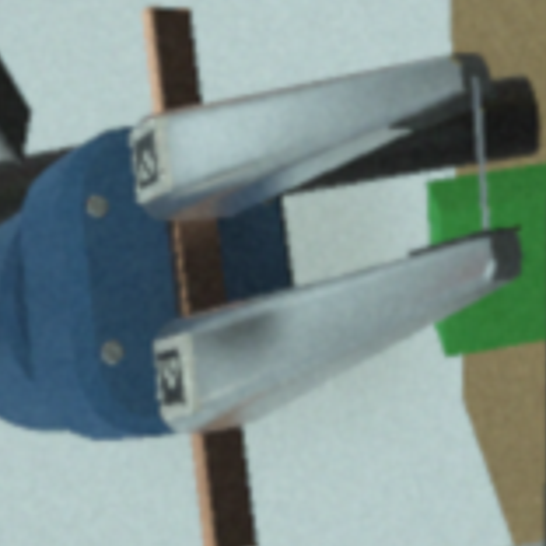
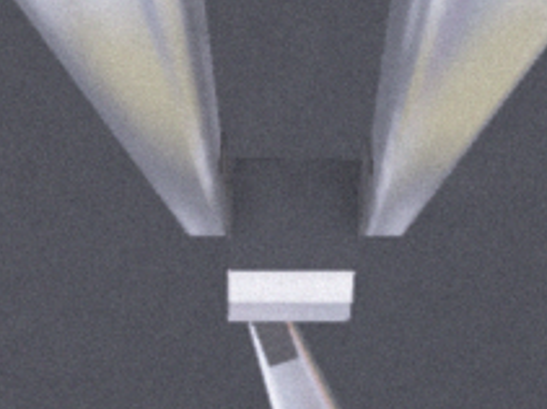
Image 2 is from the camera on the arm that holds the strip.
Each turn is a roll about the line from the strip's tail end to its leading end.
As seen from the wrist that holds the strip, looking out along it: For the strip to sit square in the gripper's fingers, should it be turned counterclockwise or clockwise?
clockwise
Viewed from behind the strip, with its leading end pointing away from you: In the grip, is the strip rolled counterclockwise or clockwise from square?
counterclockwise
